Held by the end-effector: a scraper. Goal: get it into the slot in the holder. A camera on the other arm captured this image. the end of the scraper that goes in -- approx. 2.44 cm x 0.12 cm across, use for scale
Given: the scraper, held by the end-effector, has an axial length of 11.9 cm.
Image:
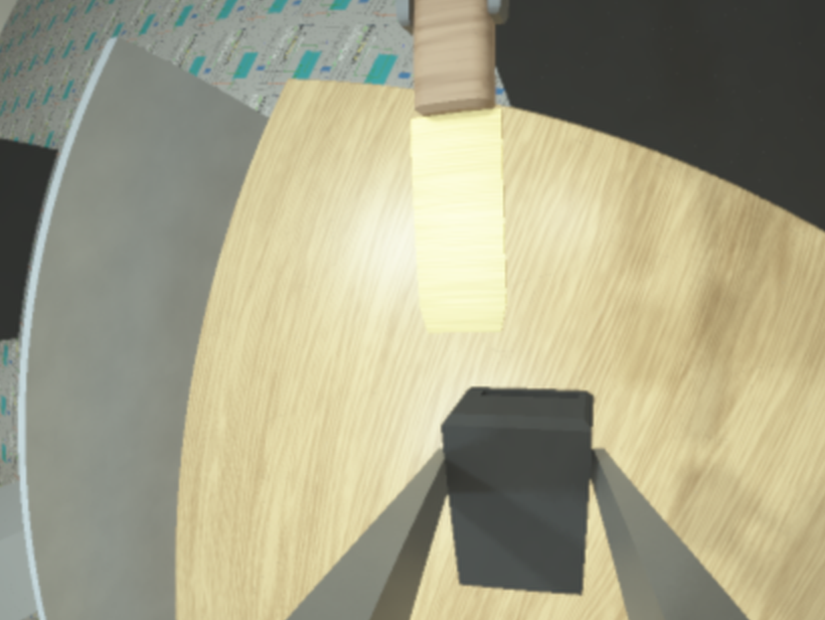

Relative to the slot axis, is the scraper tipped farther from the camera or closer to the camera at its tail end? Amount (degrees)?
Farther, 2°

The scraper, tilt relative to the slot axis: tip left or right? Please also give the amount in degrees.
0°

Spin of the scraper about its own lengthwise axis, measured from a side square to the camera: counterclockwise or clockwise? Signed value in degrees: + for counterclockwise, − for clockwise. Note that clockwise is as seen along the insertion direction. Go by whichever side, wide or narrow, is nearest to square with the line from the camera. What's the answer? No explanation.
-16

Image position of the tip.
[463, 331]

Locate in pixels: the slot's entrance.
[529, 394]

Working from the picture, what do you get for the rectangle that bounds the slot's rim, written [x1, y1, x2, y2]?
[480, 390, 579, 398]

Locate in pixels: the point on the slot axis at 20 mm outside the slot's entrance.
[528, 325]

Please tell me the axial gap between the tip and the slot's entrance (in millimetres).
18.4 mm

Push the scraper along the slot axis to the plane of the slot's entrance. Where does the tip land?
[467, 393]
